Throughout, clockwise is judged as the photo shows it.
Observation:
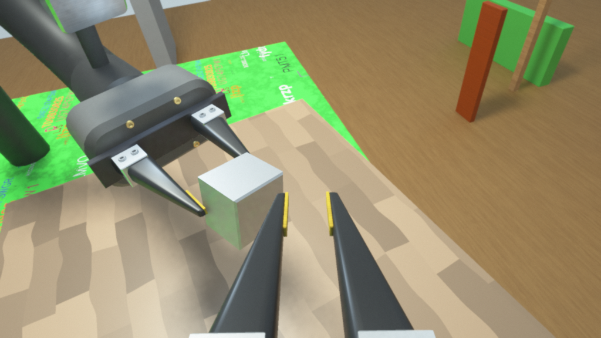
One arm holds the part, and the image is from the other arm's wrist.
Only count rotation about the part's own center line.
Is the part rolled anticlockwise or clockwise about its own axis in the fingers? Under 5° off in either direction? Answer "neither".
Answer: Clockwise
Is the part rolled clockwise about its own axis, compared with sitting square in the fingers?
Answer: Yes
